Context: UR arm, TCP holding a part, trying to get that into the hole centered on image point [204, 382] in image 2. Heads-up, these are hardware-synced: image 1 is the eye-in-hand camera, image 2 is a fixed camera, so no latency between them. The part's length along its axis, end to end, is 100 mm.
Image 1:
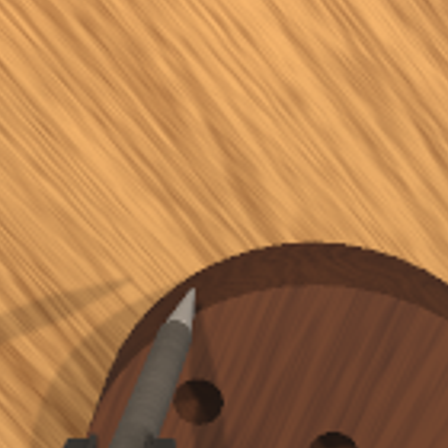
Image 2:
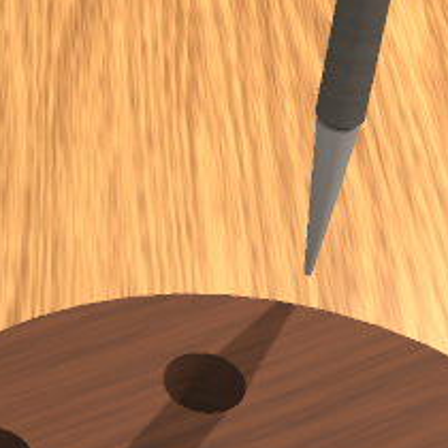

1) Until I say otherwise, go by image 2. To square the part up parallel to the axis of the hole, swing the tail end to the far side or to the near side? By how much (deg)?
2.8 deg to the near side

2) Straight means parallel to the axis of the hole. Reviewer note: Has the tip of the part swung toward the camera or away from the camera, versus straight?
The tip has swung 2.8° toward the camera.

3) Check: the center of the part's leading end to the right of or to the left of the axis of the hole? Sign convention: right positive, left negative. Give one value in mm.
11

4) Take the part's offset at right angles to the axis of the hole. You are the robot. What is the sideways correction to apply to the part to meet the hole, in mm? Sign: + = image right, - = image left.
-11 mm

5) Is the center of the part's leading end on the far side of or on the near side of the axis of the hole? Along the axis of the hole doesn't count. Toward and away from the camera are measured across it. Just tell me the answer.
far side

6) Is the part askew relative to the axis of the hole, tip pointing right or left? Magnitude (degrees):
1.3 deg right

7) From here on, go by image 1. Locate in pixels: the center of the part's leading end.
[192, 291]

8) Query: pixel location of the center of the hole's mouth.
[198, 402]

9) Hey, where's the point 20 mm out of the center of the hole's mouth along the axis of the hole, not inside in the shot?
[191, 441]

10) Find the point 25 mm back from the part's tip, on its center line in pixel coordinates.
[177, 329]

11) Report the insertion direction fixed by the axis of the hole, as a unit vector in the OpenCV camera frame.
[0.06, -0.30, 0.95]

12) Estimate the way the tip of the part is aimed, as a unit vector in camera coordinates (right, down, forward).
[0.10, -0.26, 0.96]

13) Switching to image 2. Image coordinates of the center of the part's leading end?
[307, 273]

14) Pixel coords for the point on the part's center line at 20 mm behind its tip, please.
[329, 167]

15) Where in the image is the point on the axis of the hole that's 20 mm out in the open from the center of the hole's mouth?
[223, 280]

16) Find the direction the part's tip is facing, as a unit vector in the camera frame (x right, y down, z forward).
[-0.04, 0.80, 0.60]

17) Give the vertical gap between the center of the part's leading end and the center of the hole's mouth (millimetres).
2

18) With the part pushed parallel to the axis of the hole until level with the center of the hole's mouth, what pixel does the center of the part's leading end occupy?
[306, 280]

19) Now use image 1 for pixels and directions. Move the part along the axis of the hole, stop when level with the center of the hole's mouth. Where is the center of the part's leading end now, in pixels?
[193, 288]
